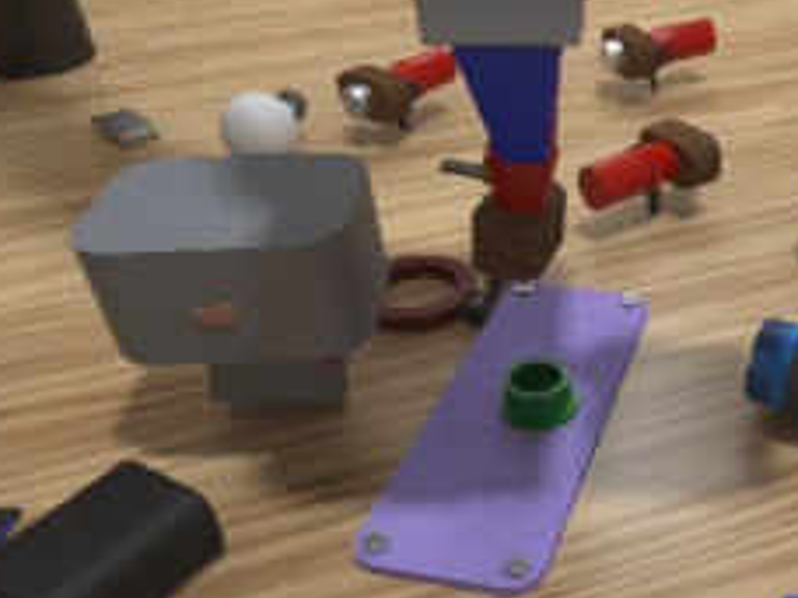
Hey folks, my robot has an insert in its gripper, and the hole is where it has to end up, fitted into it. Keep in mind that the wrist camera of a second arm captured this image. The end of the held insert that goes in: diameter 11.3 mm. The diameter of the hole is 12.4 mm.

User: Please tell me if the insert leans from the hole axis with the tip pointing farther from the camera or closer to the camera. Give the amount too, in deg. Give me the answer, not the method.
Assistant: 1 degree closer

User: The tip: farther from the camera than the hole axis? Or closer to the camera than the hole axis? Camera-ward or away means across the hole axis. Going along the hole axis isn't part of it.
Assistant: Farther

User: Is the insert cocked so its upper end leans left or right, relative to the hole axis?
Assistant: Right

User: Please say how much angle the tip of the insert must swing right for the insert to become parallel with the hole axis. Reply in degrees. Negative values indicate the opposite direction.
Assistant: 7

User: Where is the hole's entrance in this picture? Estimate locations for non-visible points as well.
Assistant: (536, 377)

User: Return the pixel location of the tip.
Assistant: (518, 273)

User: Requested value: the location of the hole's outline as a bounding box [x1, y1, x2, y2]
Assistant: [511, 362, 561, 392]

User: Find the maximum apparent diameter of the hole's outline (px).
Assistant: 50

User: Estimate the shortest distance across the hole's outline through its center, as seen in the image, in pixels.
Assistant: 30

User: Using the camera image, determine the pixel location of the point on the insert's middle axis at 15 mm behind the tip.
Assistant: (520, 212)

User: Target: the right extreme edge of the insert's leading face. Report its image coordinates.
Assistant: (541, 273)

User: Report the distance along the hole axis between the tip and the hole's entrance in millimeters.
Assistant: 27.9 mm

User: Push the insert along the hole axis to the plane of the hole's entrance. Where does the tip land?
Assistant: (528, 371)

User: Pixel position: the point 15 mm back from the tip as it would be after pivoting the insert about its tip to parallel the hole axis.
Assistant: (511, 213)
